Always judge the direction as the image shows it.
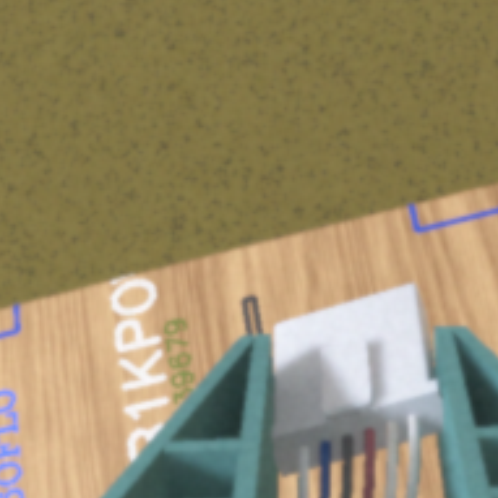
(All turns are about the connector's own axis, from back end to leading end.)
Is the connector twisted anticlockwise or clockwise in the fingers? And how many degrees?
16° anticlockwise

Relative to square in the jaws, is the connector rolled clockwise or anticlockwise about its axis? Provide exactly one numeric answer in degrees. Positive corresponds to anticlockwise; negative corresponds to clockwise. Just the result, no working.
16
